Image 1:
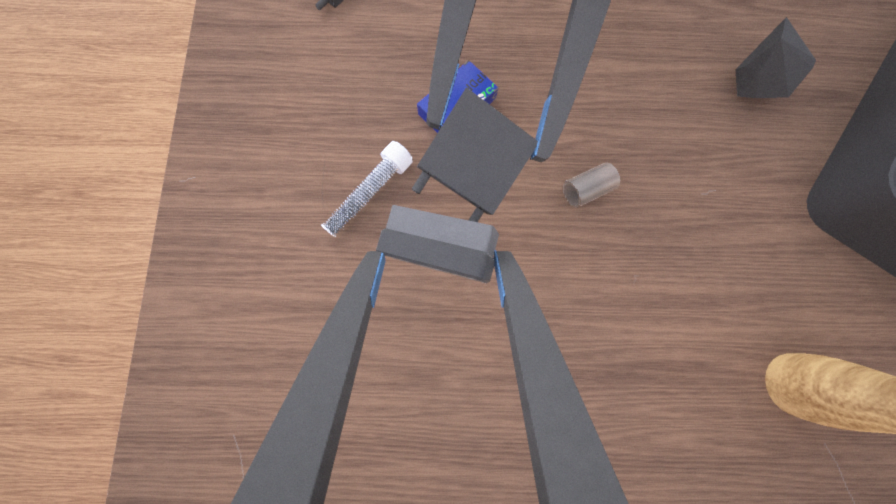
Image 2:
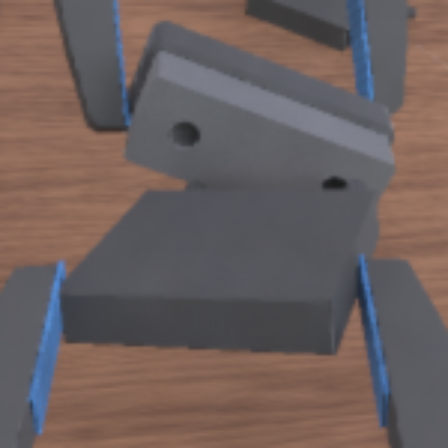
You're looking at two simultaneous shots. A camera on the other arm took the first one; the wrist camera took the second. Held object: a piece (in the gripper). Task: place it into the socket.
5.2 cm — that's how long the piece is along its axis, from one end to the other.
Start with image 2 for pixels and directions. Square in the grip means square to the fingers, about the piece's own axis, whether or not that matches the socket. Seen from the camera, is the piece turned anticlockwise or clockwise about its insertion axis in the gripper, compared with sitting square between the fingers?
Anticlockwise
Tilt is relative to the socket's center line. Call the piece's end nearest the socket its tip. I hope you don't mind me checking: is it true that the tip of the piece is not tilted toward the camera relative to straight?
Yes
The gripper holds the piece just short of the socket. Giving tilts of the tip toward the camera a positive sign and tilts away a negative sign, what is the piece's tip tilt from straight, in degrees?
-10°
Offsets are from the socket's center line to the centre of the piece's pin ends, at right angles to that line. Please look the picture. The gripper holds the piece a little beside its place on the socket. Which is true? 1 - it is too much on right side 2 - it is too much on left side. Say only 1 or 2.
1
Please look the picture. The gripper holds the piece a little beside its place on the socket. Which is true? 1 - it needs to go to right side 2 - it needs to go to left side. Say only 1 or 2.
2
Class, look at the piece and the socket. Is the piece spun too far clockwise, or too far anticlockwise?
anticlockwise
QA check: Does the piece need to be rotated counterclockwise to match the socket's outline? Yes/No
No
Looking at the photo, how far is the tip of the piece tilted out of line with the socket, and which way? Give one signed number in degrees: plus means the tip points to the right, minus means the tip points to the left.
16°
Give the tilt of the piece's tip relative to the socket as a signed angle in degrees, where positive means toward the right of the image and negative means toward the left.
+16°
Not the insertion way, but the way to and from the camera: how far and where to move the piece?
3 mm closer to the camera
